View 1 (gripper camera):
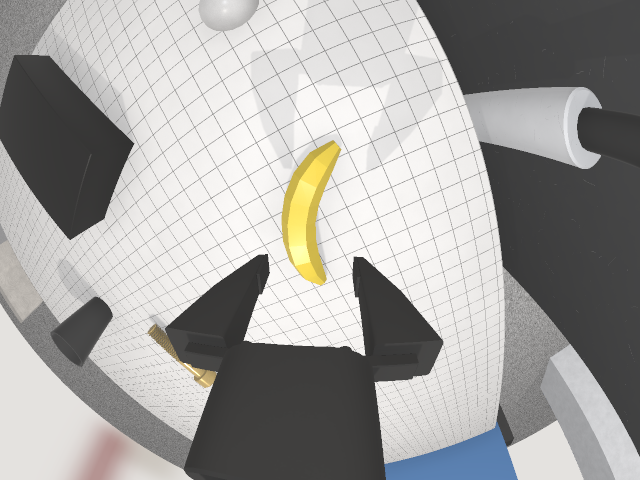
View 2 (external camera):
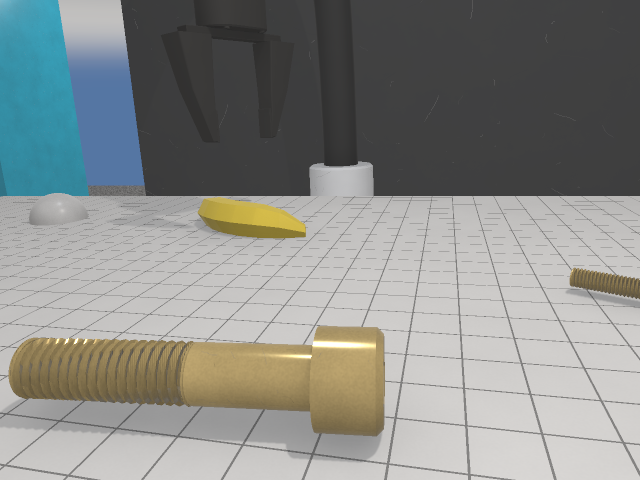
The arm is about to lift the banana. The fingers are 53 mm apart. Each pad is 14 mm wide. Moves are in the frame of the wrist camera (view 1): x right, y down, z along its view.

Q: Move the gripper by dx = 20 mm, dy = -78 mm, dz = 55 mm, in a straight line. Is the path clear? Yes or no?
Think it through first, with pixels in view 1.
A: Path of the gripper's tip: [310, 264] to [336, 167]
Height above the table: 74 mm to -10 mm
After 57 mm, a finger hits the banana at [292, 208].
Answer: No

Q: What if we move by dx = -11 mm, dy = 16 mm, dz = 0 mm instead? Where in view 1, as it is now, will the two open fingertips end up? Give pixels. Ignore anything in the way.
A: [253, 287] and [335, 290]

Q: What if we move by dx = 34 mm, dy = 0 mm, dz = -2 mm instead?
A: [322, 264] and [404, 265]

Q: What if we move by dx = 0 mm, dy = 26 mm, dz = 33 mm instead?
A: [277, 293] and [347, 295]

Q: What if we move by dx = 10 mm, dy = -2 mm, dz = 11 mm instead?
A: [286, 258] and [365, 260]

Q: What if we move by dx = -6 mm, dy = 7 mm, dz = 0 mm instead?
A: [260, 274] and [343, 277]

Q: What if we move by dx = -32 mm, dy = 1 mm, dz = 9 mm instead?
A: [227, 262] and [303, 265]

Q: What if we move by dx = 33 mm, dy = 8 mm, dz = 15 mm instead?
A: [320, 273] and [396, 274]

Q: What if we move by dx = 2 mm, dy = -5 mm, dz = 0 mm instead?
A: [272, 256] and [355, 258]
